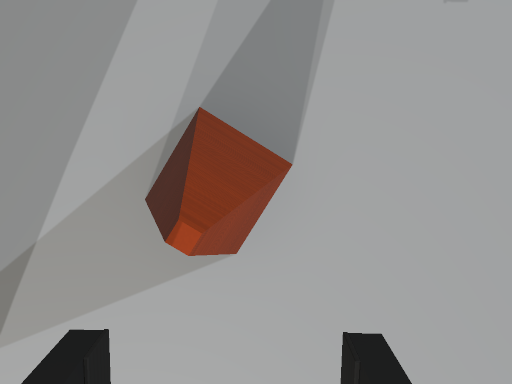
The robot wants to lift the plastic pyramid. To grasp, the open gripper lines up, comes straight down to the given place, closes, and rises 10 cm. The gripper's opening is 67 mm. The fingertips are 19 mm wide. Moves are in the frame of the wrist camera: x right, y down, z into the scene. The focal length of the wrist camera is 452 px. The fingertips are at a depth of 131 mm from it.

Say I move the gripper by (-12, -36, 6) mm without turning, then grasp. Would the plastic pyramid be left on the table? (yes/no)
no

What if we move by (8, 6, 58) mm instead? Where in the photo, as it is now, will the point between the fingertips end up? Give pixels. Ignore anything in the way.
(253, 324)

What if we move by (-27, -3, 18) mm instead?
(146, 330)

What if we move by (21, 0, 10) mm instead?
(295, 349)
